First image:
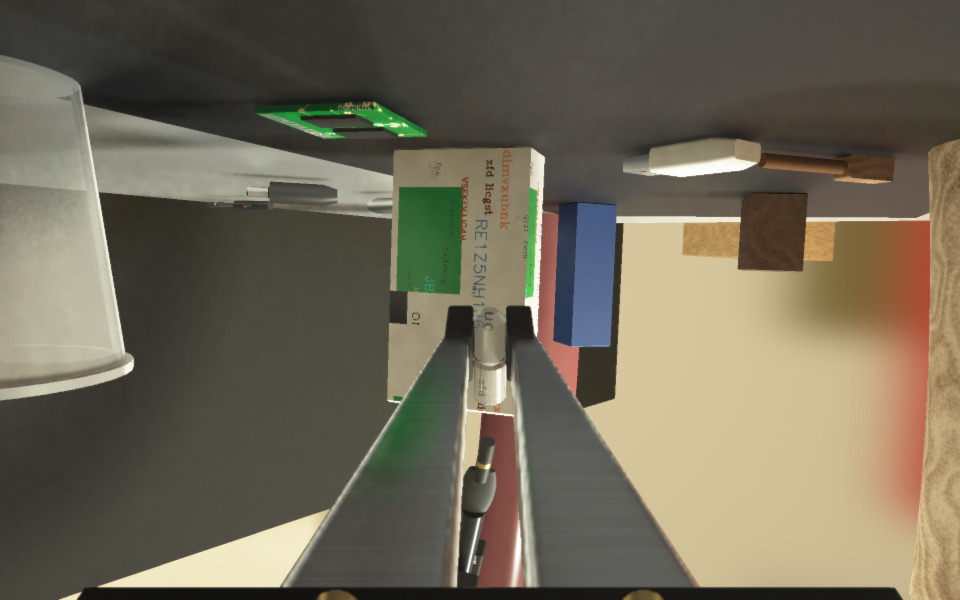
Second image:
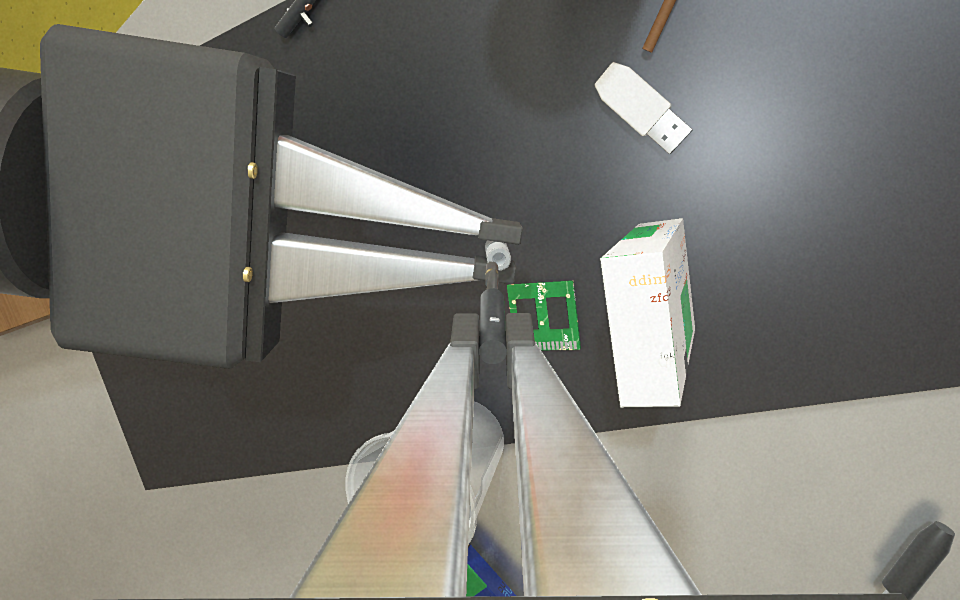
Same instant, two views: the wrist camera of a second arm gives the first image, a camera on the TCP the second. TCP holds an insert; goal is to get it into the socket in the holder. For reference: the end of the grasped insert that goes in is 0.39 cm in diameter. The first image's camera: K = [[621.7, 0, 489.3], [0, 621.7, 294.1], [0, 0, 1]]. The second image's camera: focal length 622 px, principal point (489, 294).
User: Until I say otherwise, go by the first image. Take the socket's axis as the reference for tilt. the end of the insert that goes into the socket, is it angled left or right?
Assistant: right
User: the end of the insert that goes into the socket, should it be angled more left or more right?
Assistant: left
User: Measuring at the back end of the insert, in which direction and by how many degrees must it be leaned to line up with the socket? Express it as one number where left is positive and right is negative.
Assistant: -10°
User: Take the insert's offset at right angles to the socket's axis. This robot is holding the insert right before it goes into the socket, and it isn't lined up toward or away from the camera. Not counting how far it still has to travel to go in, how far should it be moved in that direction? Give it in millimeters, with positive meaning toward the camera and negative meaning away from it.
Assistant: -2.8 mm
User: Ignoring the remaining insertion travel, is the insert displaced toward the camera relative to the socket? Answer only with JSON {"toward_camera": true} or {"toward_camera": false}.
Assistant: {"toward_camera": true}
